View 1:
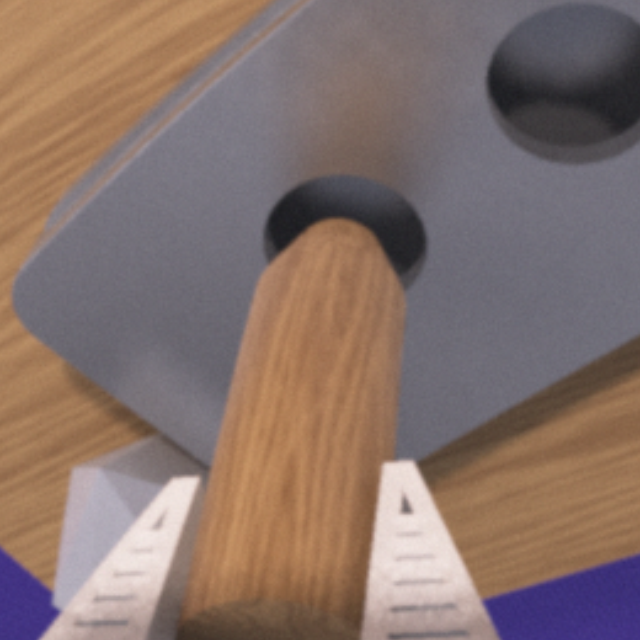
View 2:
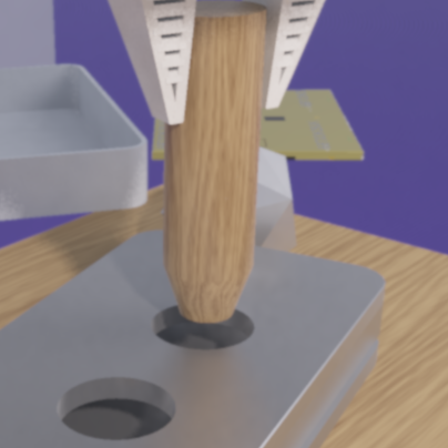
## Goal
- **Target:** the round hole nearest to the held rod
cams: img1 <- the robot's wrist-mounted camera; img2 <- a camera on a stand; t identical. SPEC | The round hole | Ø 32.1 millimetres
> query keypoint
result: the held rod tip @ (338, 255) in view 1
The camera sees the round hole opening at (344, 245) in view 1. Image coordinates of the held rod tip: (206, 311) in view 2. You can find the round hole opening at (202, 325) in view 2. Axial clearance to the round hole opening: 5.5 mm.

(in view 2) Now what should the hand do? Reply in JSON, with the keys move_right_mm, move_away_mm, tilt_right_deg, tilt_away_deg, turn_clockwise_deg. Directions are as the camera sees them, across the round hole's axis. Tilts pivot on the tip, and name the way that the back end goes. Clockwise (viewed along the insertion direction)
{"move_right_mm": -1.1, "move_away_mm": 1.2, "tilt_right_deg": 0, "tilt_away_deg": 0, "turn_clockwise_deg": 0}
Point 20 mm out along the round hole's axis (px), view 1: (334, 307)
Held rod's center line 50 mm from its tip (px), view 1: (308, 438)
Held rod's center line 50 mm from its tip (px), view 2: (211, 154)
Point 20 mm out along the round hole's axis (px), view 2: (203, 266)
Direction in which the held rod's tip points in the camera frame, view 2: [0.03, 0.90, 0.43]
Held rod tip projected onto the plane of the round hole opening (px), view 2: (205, 326)
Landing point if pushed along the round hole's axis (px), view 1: (341, 239)

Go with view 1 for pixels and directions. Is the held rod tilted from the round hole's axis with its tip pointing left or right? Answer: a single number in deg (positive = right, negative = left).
0.0

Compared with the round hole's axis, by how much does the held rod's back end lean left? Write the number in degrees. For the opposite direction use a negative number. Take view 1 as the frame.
0.0
